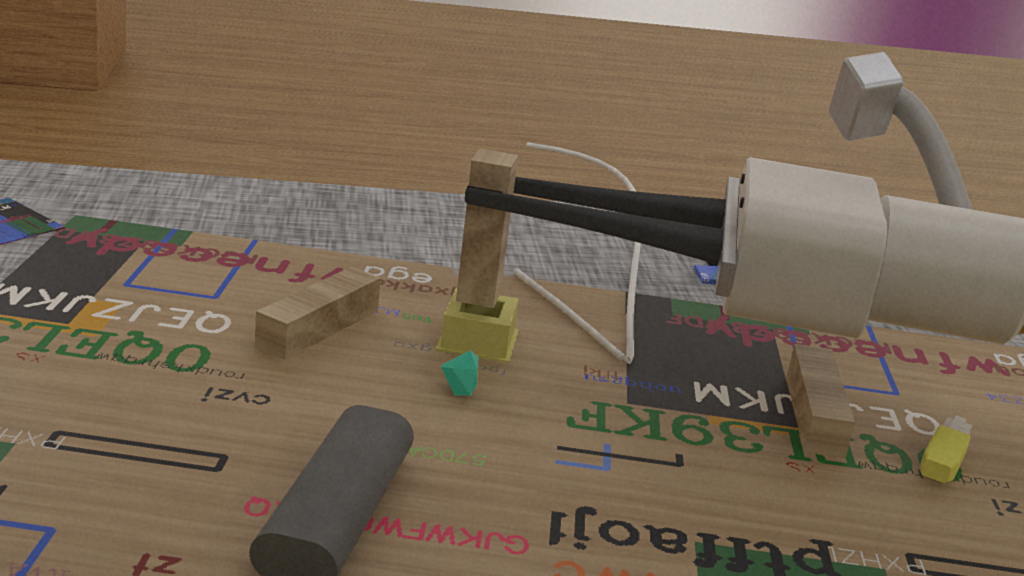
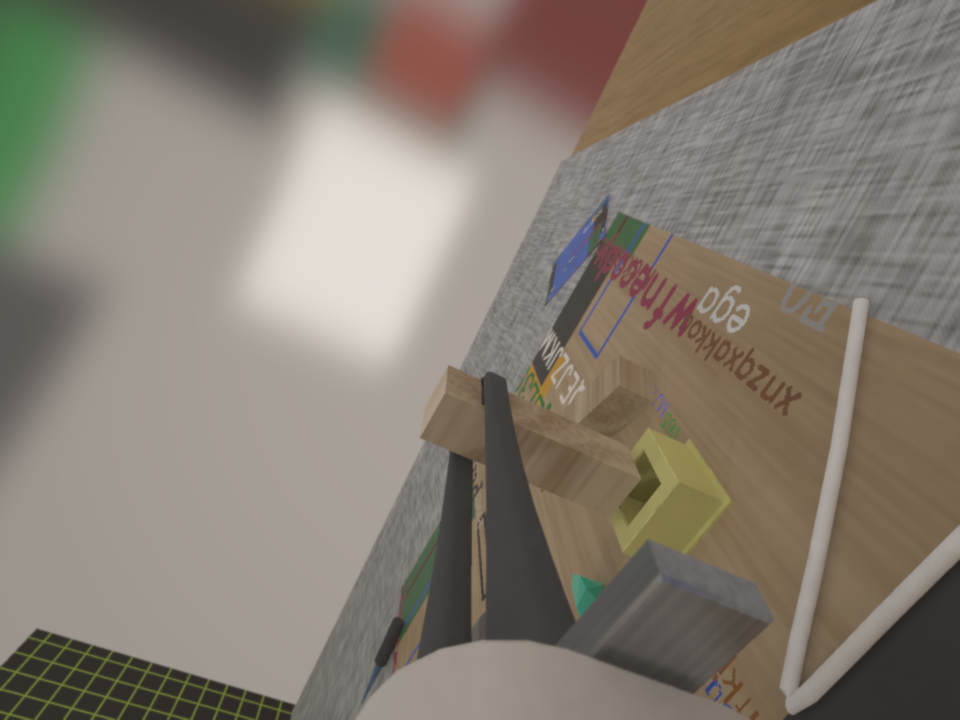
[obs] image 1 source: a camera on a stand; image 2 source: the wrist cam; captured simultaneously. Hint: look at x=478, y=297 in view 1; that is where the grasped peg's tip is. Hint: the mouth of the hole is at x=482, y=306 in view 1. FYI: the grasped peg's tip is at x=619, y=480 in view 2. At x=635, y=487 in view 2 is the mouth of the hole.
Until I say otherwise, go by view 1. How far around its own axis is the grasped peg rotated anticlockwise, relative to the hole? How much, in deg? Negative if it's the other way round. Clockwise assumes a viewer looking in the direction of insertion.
-3
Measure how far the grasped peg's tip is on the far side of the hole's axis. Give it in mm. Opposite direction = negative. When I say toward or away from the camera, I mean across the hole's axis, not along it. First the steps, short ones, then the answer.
View 1: tip at x=478, y=297, hole at x=482, y=306
View 2: tip at x=619, y=480, hole at x=635, y=487
Let g be the gap along the axis, d the offset away from view 1's camera, and s the offset to the right in view 1
s ≈ -2.3 mm
In view 1 it looks 4.3 mm out along the axis: 0.9 g + 0.43 d = 4.3
In view 2 it looks 0.3 mm across the axis (down is positive): -0.93 d + 0.36 s = 0.3
Solving: g = 5.4 mm, d = -1.2 mm
So: -1.2
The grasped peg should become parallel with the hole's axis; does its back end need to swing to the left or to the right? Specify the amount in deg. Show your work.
Tip at x=478, y=297
50 mm back along its center line: x=489, y=202
If it were straight, that would be at x=489, y=202
The difference has a component of 0.0 px to the left
At about 2.09 px/mm, that's 0.0 / 2.09 = 0.0 mm
Its back end leans asin(0.0 / 50) = 0° that way
So: 0°
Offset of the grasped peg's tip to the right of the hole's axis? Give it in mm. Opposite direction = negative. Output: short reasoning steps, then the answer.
Tip at x=478, y=297, hole at x=482, y=306
Gap along the axis ≈ 5.3 mm
Pushed straight in, it lands at x=477, y=306
Its miss has a component of 4.7 px to the left
Scale that way ≈ 2.01 px/mm
Offset = 4.7 / 2.01 = 2.3 mm
So: -2.3
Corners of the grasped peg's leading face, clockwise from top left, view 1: x=463, y=286, x=500, y=292, x=493, y=308, x=455, y=301
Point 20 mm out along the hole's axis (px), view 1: x=486, y=269
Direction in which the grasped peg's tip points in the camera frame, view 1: [-0.12, 0.90, 0.41]
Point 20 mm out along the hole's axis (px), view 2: x=587, y=466
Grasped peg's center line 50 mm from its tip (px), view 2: x=495, y=427
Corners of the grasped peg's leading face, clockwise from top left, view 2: x=627, y=445, x=641, y=478, x=610, y=517, x=599, y=482
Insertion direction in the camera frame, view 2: [0.89, 0.41, 0.21]
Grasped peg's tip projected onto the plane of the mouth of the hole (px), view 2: x=631, y=486
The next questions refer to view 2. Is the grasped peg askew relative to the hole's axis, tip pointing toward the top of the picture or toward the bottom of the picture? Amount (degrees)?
0°
